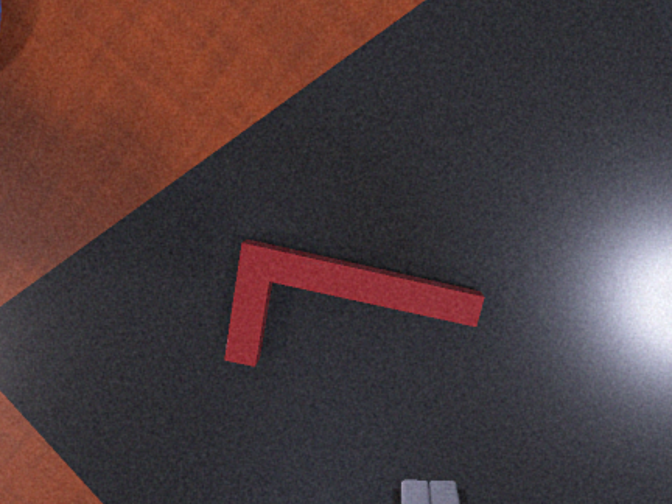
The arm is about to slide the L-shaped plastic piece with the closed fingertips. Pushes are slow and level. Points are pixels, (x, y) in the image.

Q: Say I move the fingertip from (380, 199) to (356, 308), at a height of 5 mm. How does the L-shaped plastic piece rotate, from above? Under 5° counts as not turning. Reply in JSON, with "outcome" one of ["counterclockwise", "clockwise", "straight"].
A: {"outcome": "clockwise"}
